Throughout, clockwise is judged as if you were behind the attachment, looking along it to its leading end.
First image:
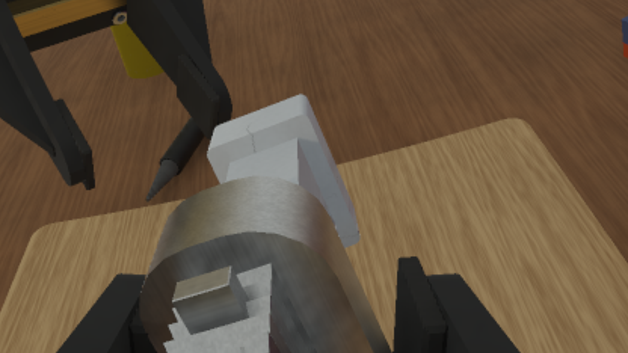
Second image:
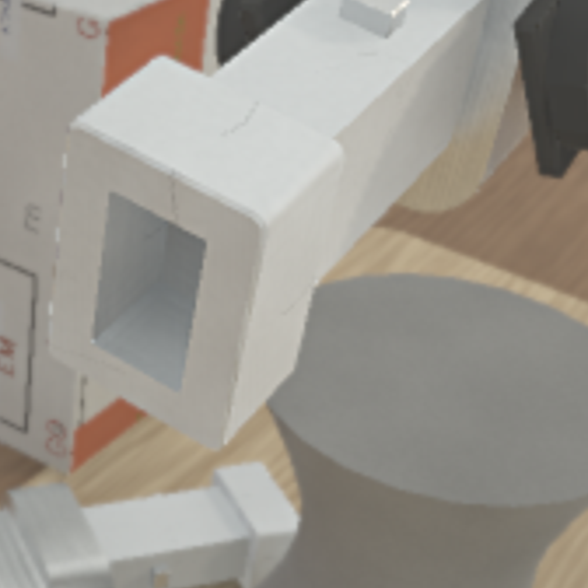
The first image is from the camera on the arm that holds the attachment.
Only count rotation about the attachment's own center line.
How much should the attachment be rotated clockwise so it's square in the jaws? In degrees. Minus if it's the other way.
+22
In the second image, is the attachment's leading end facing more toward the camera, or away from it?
Toward
